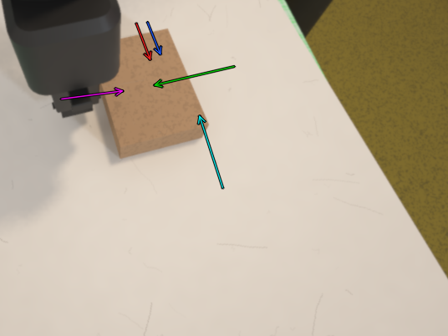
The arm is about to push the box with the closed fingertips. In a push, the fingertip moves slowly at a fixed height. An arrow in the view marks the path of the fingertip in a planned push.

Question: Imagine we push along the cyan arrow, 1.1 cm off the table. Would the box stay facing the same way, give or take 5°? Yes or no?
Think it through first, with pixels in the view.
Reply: The push goes from [222, 187] to [199, 116].
In the view, it goes mostly up.
The center of mass is at [144, 90].
The push's line passes right of the center of mass.
Pushing up, right of the center of mass, turns it counterclockwise.
Answer: No
